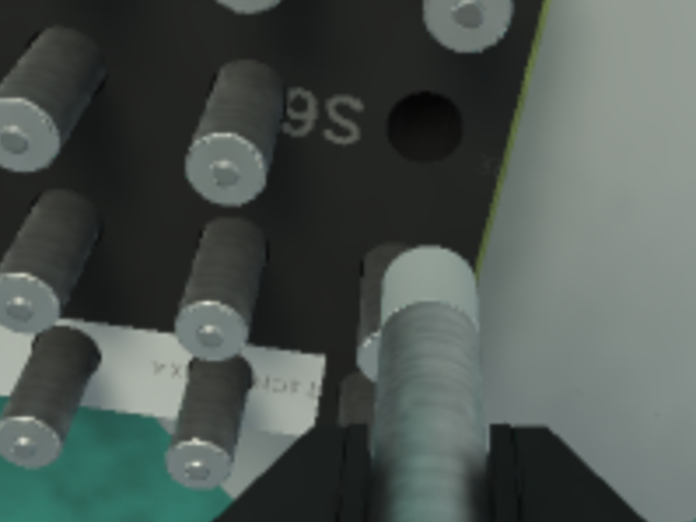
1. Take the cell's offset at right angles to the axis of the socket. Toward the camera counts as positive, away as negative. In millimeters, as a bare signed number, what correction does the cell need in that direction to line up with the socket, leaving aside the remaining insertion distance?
-2.8
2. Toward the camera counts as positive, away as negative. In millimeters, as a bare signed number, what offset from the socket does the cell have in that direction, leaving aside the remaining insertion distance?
2.8
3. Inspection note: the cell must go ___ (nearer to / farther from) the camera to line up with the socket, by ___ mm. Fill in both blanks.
Farther from, 2.8 mm
